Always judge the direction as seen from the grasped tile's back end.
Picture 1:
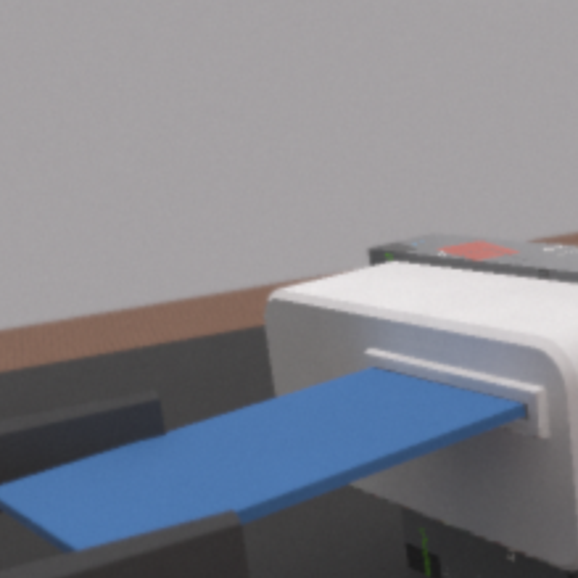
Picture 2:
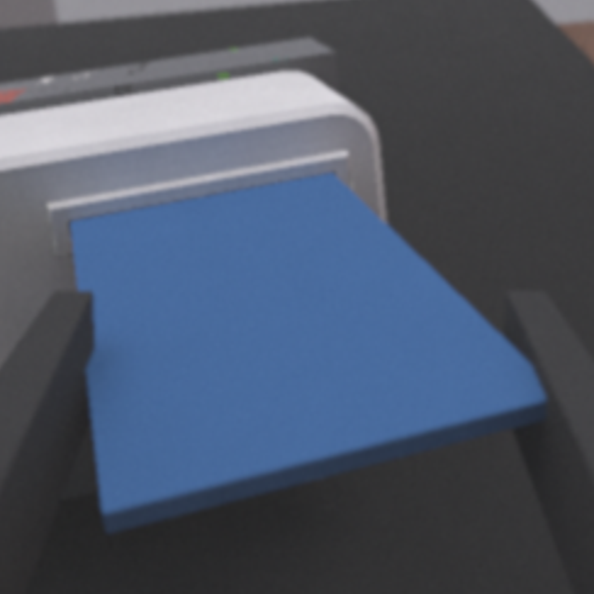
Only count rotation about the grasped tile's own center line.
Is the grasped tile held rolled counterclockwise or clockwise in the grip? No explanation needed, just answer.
Counterclockwise

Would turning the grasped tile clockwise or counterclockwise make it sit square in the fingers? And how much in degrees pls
6 deg clockwise

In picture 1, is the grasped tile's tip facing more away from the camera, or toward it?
Away
